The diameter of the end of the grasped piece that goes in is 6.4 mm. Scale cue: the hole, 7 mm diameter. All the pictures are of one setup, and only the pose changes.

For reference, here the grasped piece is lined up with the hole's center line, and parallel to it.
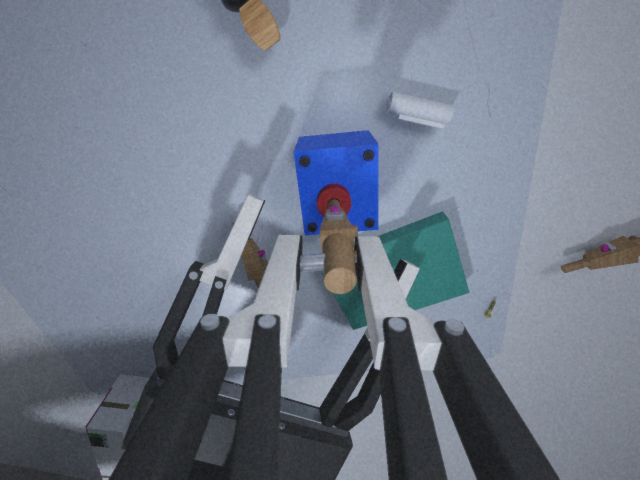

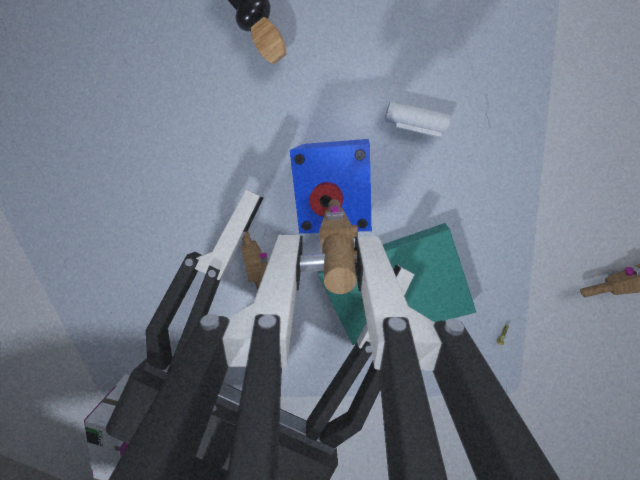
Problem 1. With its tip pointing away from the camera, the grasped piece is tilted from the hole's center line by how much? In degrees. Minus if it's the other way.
-4
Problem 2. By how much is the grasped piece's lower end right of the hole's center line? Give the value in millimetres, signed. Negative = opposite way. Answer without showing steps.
5
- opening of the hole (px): (325,201)
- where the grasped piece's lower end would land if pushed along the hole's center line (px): (334,202)

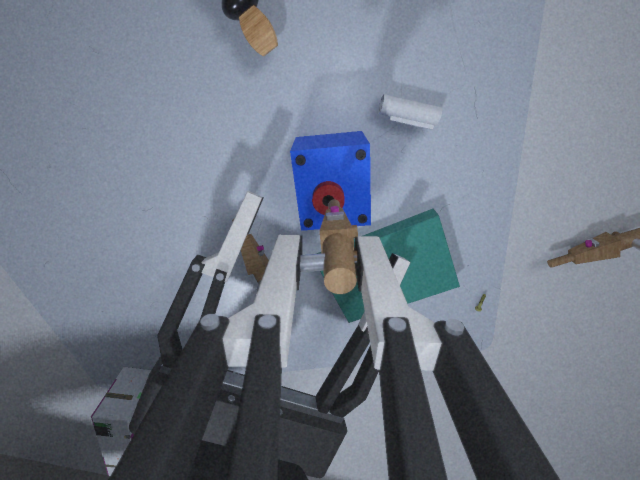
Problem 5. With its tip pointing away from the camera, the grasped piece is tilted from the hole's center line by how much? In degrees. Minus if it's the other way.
0
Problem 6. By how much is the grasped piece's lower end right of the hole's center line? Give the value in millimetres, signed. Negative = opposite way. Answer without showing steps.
3
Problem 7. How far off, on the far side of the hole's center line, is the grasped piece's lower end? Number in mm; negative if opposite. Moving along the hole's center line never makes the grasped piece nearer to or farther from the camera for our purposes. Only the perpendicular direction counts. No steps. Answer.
-2
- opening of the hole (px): (328,200)
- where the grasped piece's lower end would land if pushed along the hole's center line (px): (333,197)

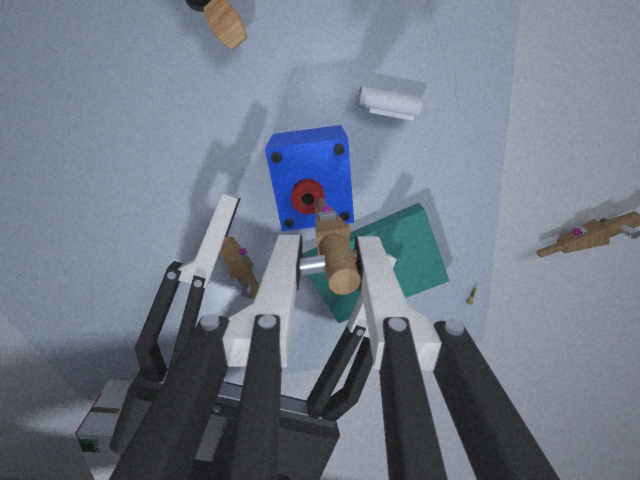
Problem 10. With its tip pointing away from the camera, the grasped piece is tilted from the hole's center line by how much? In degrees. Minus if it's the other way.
-1
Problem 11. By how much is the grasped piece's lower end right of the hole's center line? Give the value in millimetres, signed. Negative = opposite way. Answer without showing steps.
7
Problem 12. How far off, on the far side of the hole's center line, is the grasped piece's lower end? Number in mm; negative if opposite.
1
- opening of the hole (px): (307,199)
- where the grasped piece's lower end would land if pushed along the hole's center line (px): (319,199)
